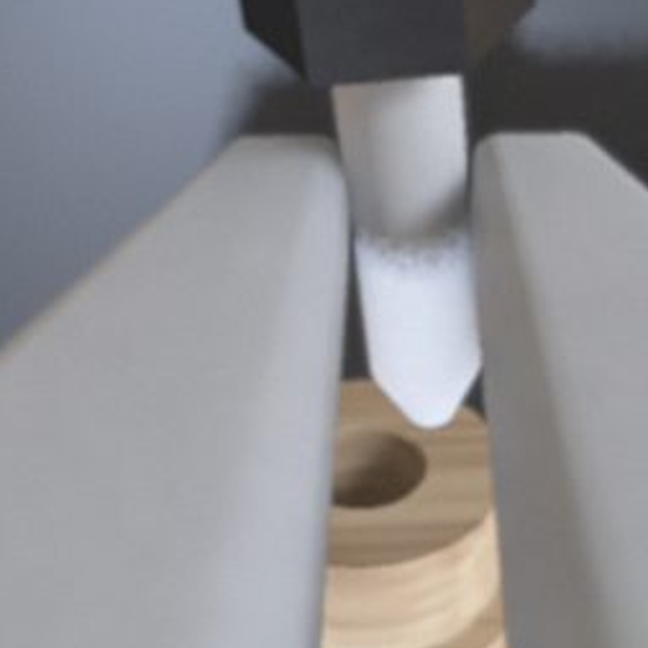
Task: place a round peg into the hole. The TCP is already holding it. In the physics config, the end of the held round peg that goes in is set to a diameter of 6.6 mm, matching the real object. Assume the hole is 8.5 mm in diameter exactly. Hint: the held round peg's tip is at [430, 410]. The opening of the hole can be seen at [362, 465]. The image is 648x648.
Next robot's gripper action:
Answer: Tilt the round peg's back end 5° to the right and 5° further from the camera, pivoting on its tip. Move the round peg 4.5 mm to the left and 4.5 mm further from the camera. Then guide it straight in.

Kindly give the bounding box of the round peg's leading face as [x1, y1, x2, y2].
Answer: [408, 395, 453, 426]

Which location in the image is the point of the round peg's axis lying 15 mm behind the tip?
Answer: [409, 210]

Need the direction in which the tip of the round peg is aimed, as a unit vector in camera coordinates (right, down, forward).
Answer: [0.09, 0.81, 0.58]

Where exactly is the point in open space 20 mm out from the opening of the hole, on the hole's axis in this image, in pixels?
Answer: [353, 207]

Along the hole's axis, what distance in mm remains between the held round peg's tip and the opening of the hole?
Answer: 8.0 mm

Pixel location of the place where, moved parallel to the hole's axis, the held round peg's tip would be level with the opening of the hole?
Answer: [430, 508]

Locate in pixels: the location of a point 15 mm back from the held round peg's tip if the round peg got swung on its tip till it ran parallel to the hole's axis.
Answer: [431, 197]

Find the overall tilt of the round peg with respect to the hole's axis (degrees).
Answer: 7°
